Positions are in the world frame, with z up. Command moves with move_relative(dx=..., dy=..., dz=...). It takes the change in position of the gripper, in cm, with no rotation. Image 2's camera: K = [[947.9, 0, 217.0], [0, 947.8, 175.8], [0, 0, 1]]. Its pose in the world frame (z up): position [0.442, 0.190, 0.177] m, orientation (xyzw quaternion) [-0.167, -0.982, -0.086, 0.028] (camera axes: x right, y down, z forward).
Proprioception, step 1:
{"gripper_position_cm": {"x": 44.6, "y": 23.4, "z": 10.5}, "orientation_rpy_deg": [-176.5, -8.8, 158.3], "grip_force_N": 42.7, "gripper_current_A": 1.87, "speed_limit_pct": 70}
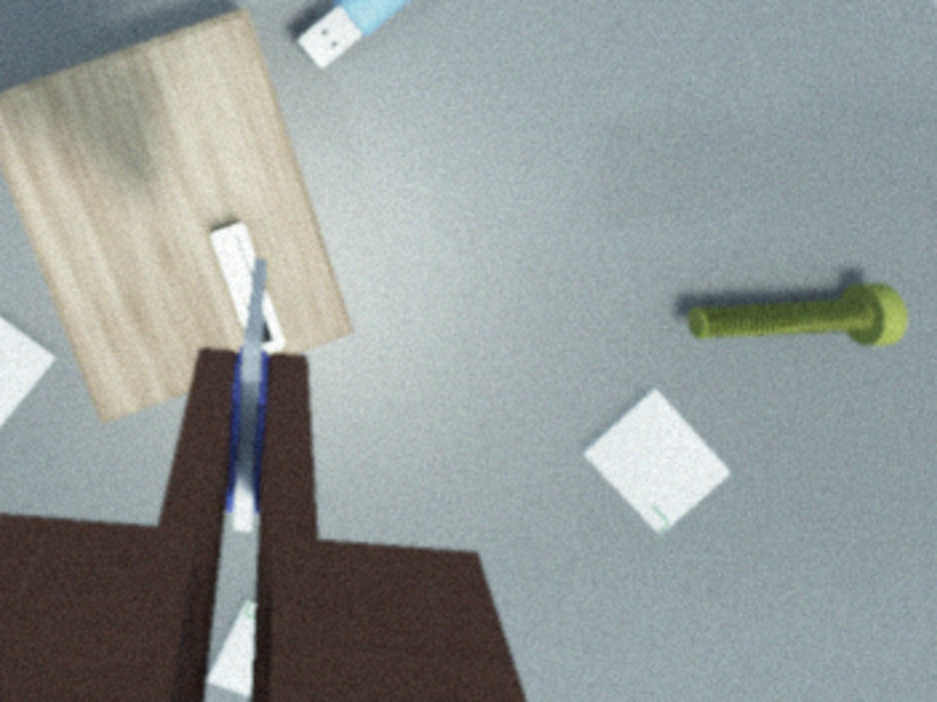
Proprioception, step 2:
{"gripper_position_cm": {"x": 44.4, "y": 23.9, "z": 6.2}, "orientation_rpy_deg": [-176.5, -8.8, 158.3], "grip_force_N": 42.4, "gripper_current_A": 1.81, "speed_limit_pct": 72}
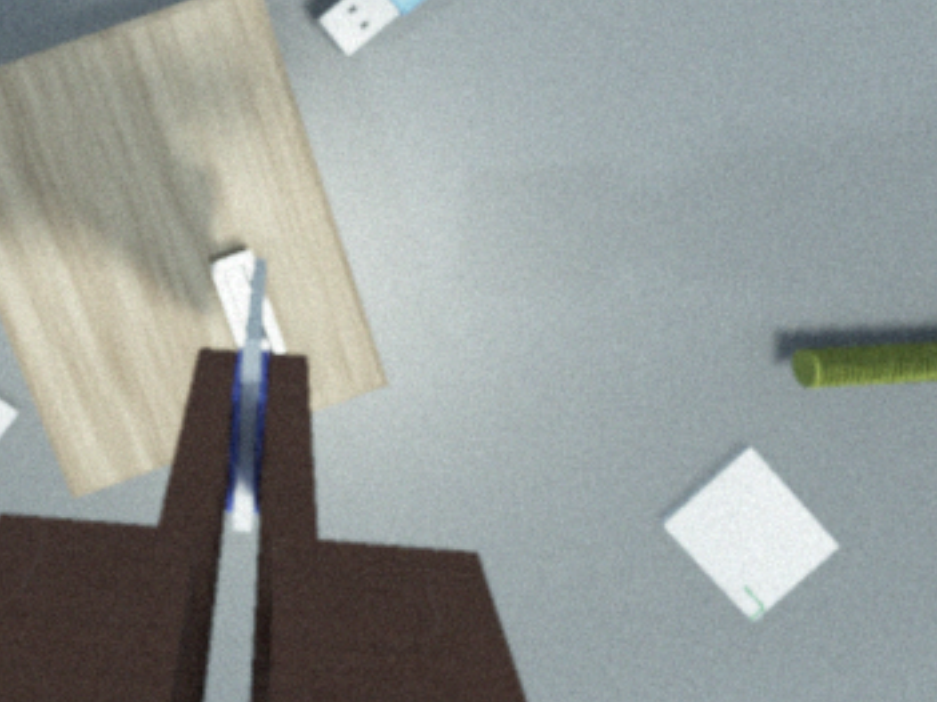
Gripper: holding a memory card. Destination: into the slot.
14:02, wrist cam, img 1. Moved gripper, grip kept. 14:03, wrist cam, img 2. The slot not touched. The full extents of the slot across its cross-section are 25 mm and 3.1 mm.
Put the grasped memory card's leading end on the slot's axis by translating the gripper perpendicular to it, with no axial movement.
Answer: move_relative(dx=0.0, dy=0.7, dz=0.0)
